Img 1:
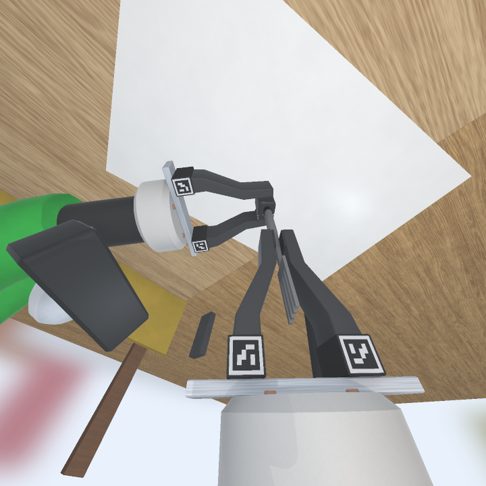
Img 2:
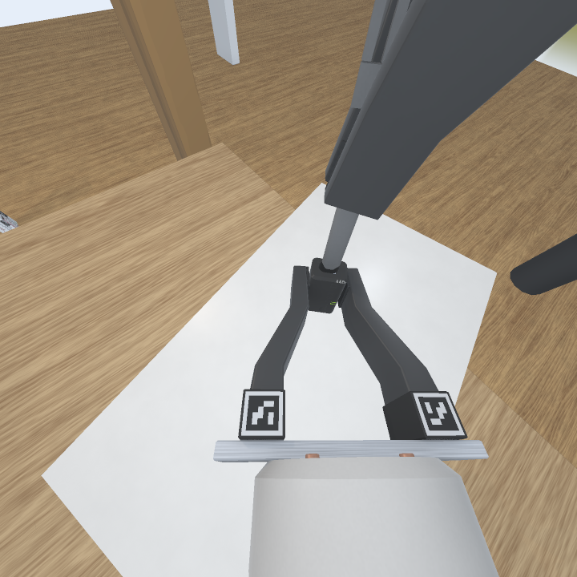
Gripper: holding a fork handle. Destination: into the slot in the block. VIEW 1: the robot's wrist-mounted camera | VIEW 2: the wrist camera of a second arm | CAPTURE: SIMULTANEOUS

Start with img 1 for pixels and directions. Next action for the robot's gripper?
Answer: It's lined up and straight, so slide it straight in.
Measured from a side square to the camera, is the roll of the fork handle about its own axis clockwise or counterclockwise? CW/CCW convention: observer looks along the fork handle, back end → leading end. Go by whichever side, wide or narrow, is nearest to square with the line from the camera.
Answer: clockwise
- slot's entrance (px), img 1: (267, 211)
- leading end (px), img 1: (267, 212)
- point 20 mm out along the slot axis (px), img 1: (269, 221)
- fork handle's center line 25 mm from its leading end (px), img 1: (270, 225)
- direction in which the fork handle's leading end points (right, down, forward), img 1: [-0.02, -0.61, 0.79]
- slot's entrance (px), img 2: (328, 267)
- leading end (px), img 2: (329, 266)
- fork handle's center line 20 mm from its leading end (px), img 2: (337, 242)
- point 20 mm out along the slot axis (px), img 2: (336, 243)
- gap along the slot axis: 0 mm
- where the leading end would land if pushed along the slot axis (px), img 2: (329, 267)
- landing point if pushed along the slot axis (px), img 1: (267, 212)
